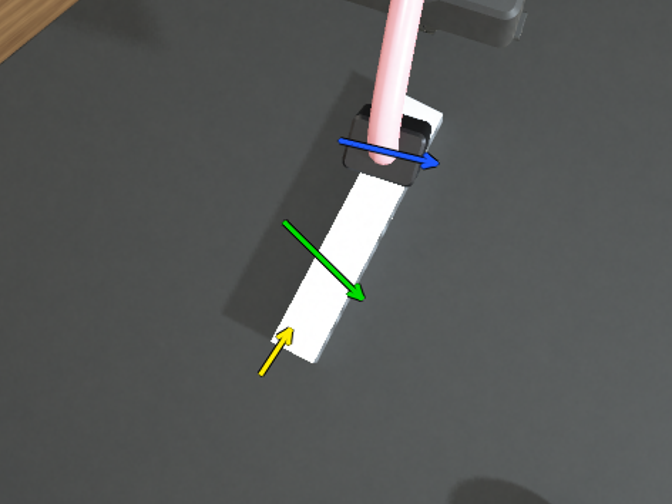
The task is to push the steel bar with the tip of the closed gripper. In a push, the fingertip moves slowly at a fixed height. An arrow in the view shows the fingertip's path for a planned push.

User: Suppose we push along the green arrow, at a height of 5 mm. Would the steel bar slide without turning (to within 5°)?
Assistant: No.
